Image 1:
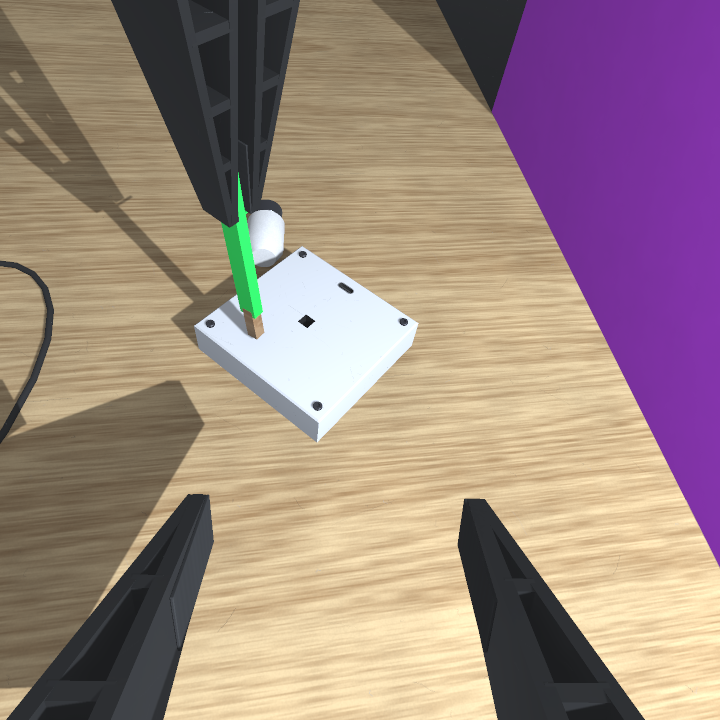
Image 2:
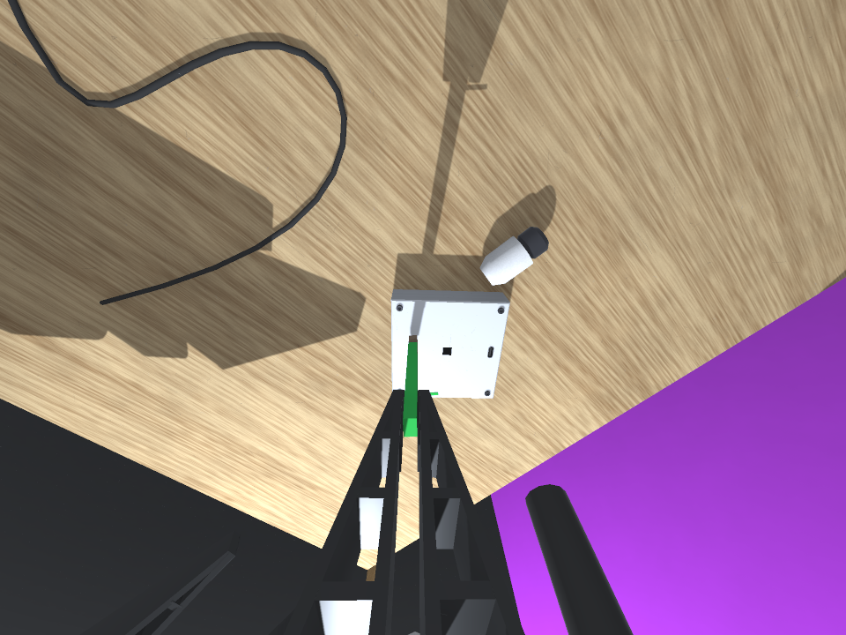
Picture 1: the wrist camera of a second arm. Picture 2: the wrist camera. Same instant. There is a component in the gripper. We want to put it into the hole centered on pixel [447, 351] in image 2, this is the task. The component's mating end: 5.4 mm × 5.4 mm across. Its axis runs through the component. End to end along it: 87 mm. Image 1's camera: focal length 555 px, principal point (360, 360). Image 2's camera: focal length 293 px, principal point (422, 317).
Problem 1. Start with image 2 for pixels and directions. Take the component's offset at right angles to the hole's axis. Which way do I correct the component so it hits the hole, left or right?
right

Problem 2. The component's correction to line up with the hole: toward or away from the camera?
Away

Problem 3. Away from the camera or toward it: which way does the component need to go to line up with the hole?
away

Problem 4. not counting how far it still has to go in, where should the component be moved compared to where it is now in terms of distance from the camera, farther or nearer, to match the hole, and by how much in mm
farther, 13.5 mm

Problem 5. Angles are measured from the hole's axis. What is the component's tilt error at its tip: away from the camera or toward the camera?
The tip is off by 6° away from the camera.
